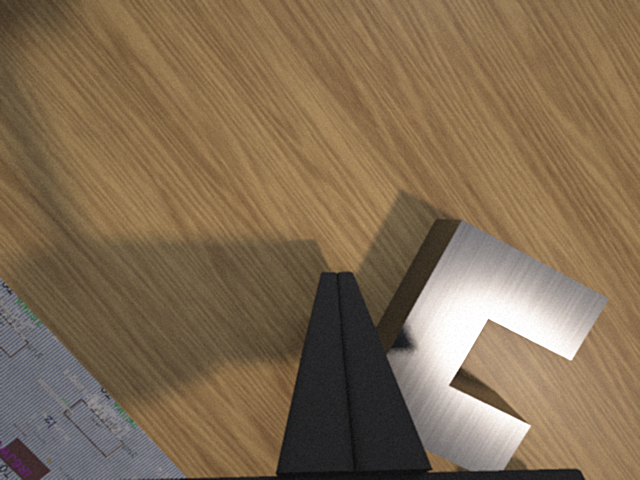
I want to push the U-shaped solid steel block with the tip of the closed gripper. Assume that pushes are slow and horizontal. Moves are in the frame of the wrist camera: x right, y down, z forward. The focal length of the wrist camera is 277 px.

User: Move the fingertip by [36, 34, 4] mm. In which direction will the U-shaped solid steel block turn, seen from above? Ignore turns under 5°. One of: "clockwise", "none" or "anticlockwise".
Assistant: anticlockwise
